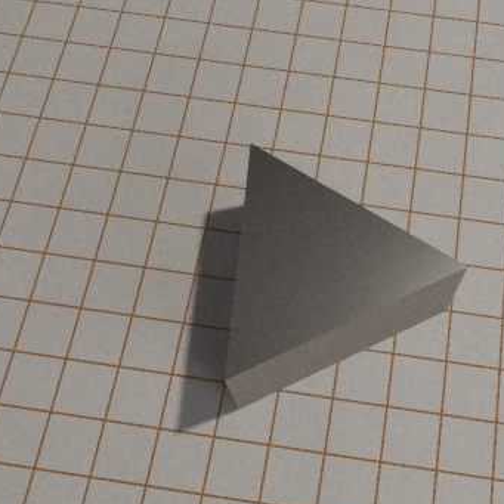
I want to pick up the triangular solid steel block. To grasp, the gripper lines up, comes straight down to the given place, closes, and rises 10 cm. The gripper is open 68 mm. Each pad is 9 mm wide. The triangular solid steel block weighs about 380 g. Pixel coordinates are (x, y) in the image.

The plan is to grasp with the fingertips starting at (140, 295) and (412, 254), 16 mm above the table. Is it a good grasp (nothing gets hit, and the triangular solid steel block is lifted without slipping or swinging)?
No
